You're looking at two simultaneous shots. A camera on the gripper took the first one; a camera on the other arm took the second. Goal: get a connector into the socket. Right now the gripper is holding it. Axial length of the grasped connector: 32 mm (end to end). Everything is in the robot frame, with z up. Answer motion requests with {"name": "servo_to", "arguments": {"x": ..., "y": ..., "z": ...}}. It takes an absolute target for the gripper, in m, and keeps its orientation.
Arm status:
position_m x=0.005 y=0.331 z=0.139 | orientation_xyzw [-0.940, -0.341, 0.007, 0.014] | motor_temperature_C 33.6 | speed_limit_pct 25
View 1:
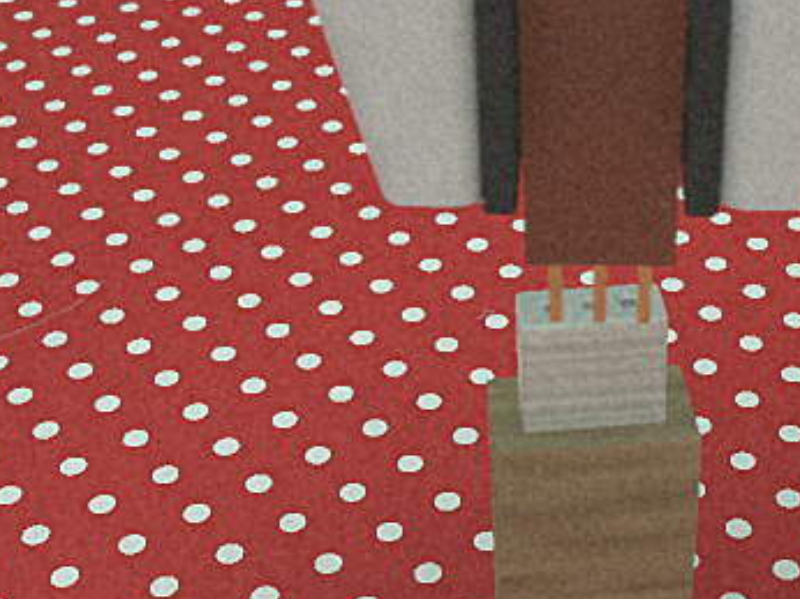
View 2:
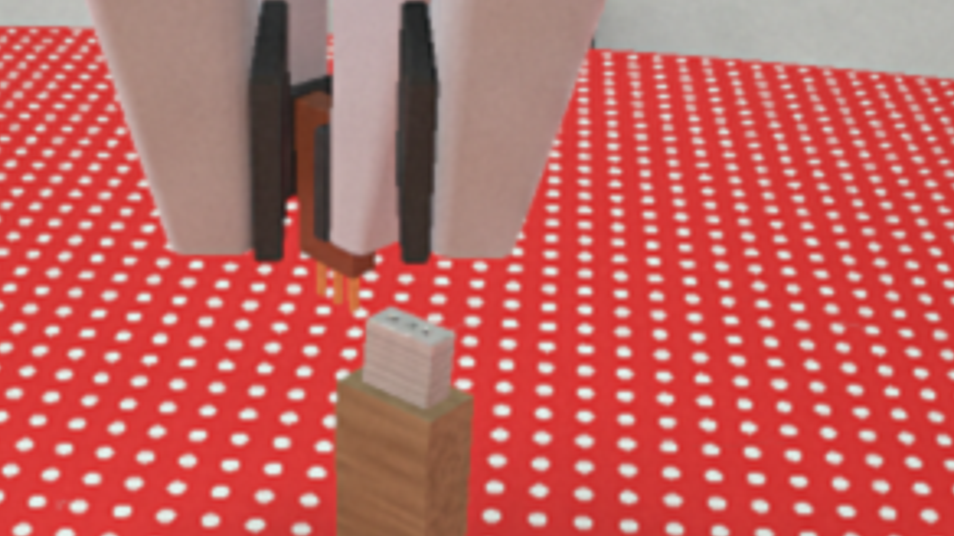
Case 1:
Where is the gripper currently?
x=0.005 y=0.331 z=0.139
